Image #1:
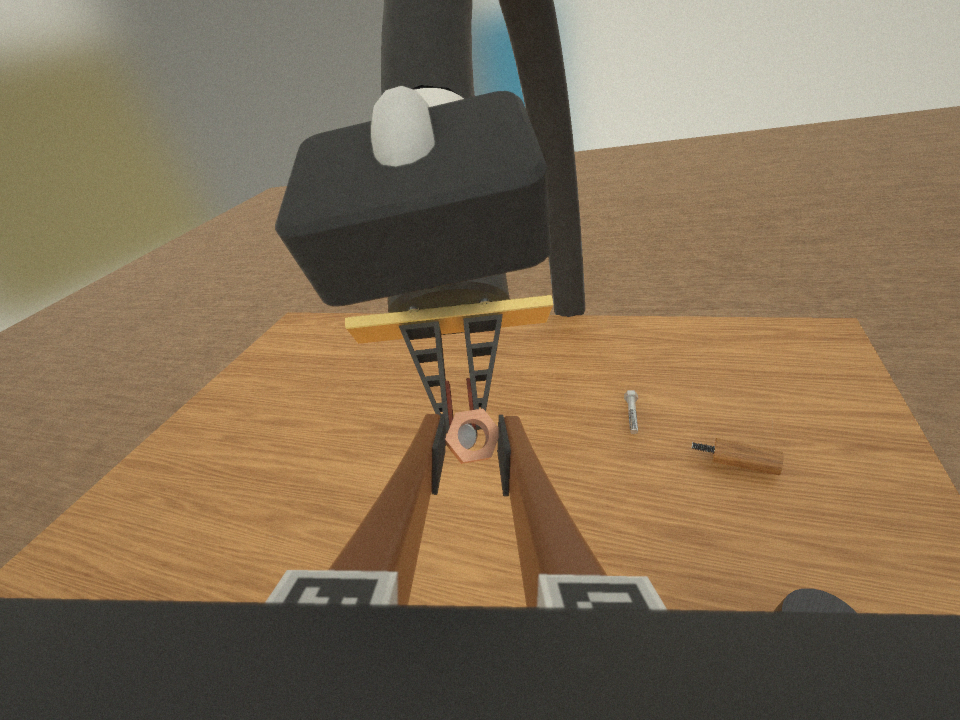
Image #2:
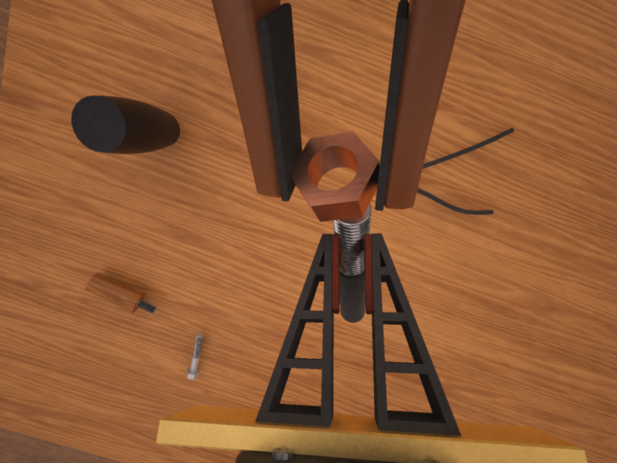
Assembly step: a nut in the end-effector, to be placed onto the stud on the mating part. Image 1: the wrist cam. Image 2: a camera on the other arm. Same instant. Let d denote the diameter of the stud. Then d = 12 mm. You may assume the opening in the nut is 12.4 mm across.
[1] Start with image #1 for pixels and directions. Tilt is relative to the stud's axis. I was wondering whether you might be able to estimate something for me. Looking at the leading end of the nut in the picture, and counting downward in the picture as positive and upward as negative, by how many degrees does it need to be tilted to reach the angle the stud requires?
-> -10°
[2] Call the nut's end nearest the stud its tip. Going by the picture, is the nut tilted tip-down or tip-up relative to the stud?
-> tip-down
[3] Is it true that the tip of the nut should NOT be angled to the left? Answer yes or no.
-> yes
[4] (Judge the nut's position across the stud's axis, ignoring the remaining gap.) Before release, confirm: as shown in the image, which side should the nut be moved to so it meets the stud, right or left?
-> Left
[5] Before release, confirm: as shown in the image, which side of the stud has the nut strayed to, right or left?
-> Right
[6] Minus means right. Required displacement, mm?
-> 3.2 mm
